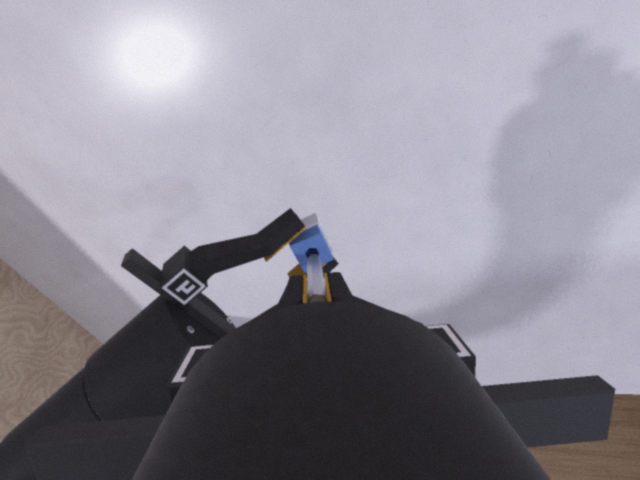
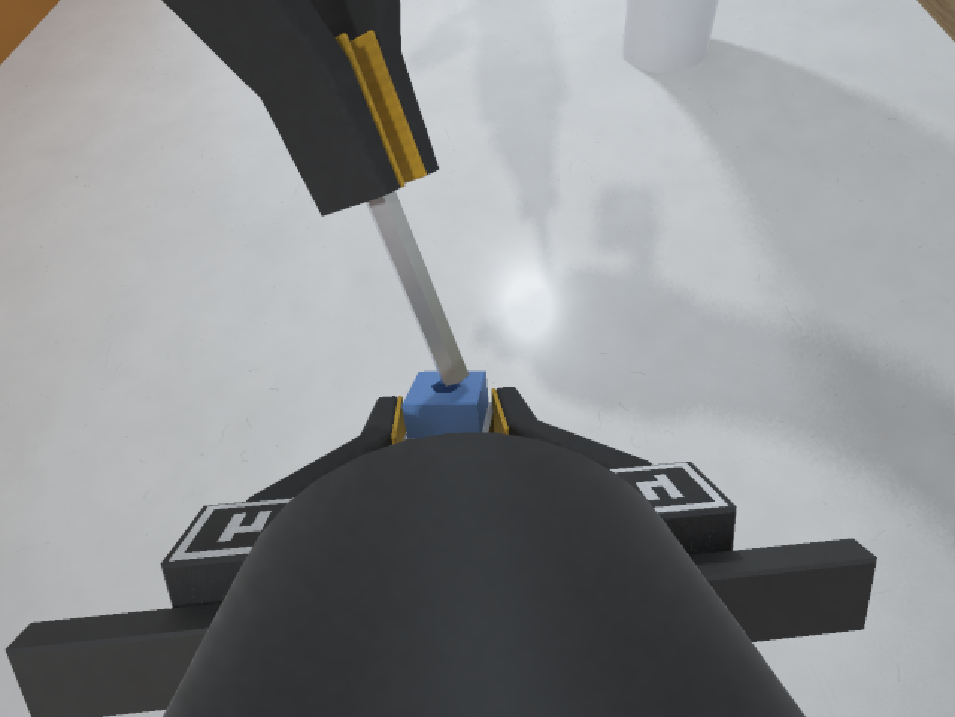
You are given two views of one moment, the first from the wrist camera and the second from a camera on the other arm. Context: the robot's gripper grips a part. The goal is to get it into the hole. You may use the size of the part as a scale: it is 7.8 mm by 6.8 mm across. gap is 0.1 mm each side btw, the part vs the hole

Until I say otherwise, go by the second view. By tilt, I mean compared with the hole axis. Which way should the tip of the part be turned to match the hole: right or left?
Left

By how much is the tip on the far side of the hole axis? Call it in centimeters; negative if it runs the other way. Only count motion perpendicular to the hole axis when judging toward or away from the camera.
-0.12

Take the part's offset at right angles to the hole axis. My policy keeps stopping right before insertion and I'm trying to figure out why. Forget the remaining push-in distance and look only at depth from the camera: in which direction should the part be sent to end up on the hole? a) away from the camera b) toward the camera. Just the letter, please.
a

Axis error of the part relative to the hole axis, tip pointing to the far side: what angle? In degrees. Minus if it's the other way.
-4

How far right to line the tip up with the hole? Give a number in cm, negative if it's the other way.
-0.28

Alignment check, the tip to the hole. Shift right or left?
left

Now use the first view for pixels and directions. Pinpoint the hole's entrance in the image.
(312, 253)

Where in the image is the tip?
(314, 260)

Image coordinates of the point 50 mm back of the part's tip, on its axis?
(316, 294)

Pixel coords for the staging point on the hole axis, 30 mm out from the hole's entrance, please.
(320, 283)

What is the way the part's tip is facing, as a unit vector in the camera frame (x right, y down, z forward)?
[-0.05, -0.26, 0.96]

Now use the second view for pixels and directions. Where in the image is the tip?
(455, 379)

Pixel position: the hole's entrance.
(445, 386)

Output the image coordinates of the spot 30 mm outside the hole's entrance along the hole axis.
(432, 276)

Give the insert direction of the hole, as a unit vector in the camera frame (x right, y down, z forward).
[0.08, 0.89, 0.45]

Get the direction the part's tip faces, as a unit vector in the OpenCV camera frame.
[0.33, 0.86, 0.40]

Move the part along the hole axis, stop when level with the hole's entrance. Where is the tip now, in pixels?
(456, 387)

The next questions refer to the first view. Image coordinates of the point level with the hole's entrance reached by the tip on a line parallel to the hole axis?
(313, 258)

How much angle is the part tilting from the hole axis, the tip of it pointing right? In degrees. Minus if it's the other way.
+3
